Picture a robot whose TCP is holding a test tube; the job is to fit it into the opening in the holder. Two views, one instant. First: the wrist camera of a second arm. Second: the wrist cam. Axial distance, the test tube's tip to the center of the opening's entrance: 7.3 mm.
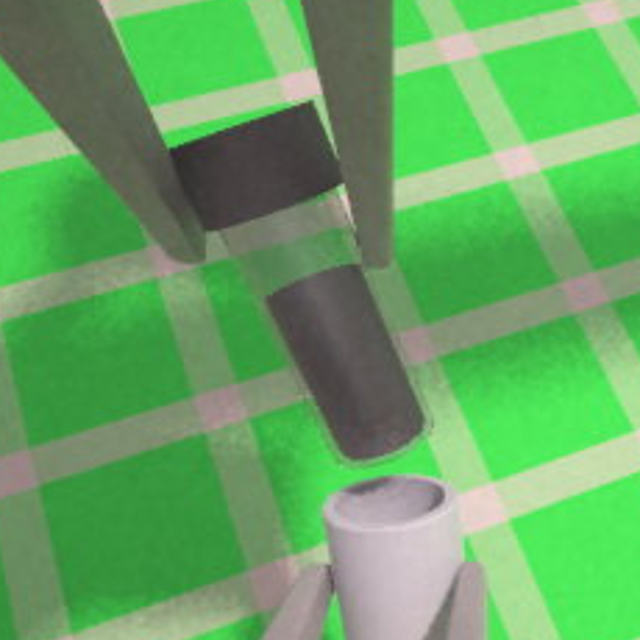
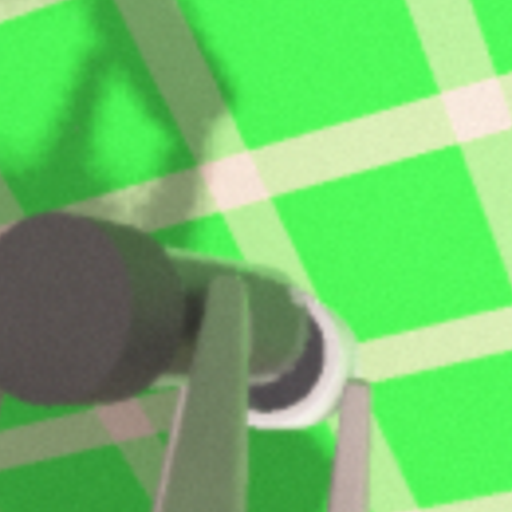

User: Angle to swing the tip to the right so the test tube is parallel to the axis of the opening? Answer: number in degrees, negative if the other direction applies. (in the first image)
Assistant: -16

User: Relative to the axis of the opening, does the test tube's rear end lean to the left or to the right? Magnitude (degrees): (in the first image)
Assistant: 16 deg left
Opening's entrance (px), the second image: [266, 353]
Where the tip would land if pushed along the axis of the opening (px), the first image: [393, 490]
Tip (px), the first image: [387, 444]

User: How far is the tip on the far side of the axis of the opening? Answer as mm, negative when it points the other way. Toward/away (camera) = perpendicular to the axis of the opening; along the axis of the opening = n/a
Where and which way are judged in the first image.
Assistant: 3.2

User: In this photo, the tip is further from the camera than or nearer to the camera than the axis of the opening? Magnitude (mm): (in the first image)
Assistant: 3.2 mm further
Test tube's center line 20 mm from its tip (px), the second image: [178, 318]
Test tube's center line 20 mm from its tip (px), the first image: [326, 313]
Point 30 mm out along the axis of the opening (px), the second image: [216, 336]
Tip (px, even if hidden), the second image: [258, 324]

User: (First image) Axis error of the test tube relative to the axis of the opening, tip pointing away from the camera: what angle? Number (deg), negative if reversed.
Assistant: 1
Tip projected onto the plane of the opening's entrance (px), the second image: [268, 328]
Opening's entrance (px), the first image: [390, 499]
